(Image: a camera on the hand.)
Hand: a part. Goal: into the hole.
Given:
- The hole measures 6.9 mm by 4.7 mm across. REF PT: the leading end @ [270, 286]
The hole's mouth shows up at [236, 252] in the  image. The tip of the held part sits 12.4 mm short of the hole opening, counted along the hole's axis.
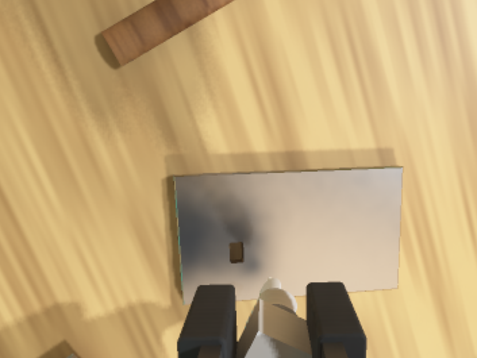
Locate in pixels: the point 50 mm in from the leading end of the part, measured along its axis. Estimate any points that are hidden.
[271, 350]
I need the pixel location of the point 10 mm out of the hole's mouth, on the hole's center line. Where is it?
[240, 259]
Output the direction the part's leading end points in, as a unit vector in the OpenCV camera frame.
[-0.01, -0.34, 0.94]
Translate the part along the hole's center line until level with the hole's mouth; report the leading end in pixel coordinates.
[263, 276]
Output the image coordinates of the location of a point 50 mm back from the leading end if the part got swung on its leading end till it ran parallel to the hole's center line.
[309, 341]
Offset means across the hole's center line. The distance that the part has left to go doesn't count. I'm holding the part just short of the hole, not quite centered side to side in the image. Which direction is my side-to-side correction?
Leftward.
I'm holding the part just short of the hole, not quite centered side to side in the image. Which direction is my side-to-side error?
Rightward.
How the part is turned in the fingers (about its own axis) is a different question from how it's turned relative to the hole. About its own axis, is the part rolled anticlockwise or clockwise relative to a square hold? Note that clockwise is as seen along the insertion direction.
Clockwise
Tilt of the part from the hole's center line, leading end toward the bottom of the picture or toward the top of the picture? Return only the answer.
Up
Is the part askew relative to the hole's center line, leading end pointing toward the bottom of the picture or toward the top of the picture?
Up
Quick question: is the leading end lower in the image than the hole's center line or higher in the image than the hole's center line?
Lower
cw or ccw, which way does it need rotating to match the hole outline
ccw
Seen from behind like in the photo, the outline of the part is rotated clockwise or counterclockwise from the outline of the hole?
clockwise
